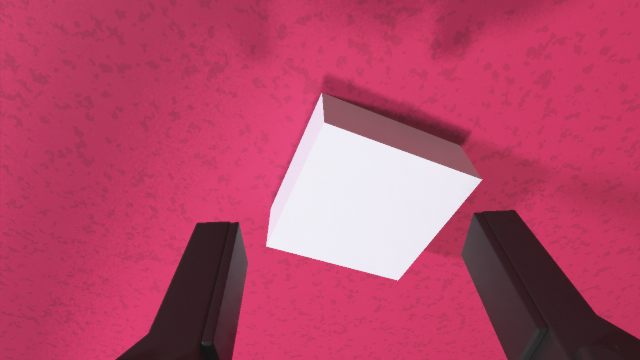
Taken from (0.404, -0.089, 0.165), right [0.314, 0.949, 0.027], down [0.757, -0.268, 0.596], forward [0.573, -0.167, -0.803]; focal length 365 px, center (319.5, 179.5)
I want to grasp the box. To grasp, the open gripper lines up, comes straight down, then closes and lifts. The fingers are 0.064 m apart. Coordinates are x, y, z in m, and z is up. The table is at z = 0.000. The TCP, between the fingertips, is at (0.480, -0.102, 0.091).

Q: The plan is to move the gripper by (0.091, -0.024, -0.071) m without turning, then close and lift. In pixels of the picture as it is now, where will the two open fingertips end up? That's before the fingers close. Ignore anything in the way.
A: (290, 264) and (397, 260)

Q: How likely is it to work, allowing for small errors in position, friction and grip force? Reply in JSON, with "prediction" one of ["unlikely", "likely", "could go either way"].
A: {"prediction": "unlikely"}

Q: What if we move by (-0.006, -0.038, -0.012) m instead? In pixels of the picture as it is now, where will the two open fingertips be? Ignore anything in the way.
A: (134, 229) and (332, 221)

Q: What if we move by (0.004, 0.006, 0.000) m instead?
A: (268, 246) and (488, 237)

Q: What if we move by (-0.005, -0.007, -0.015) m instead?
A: (222, 202) and (424, 194)

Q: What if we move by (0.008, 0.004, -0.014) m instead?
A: (272, 224) and (466, 216)
